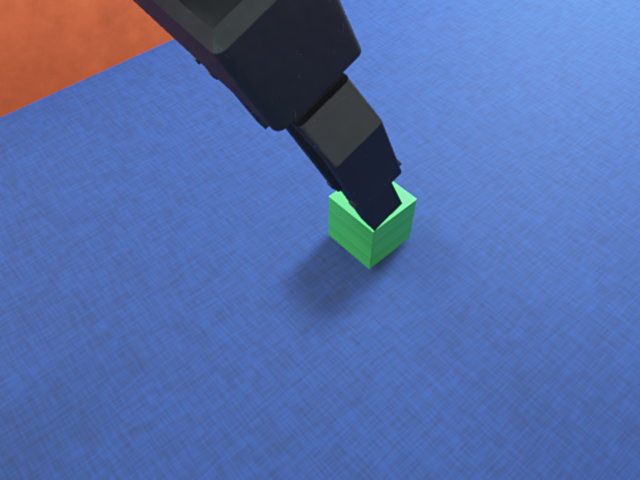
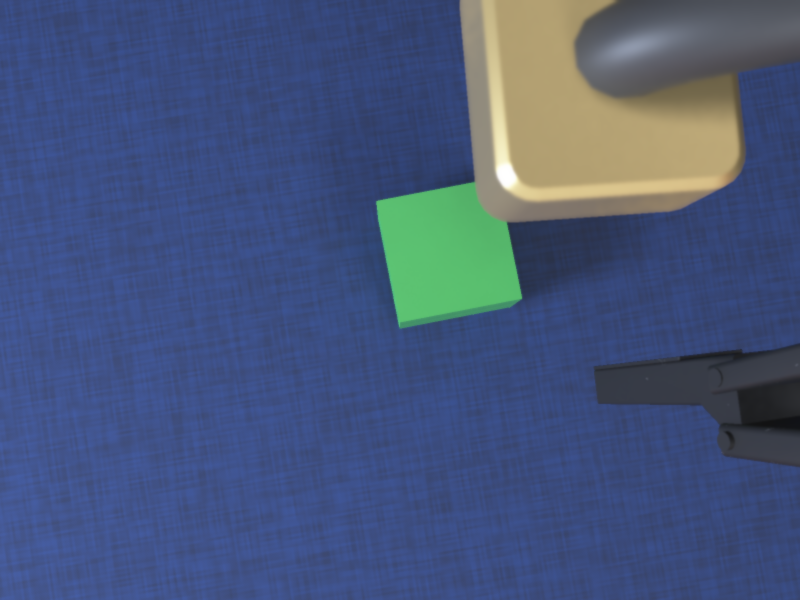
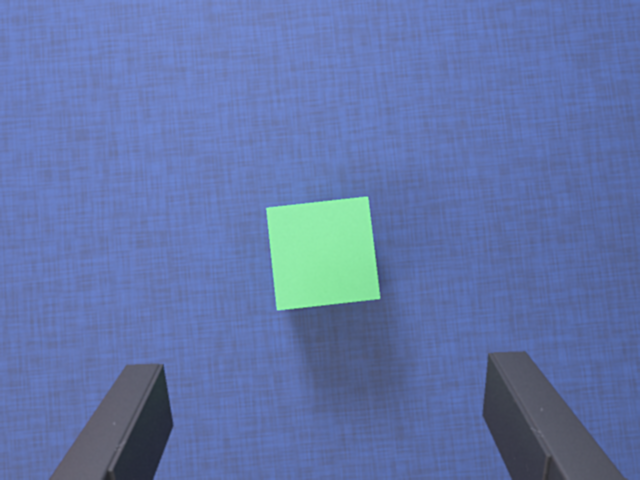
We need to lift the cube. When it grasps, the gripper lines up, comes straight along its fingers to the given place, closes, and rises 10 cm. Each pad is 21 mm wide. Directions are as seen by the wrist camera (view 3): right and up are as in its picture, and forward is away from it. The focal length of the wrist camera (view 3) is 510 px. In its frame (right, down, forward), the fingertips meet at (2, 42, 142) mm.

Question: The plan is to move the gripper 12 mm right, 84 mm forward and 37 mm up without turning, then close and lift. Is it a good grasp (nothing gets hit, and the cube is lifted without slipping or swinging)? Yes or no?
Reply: Yes
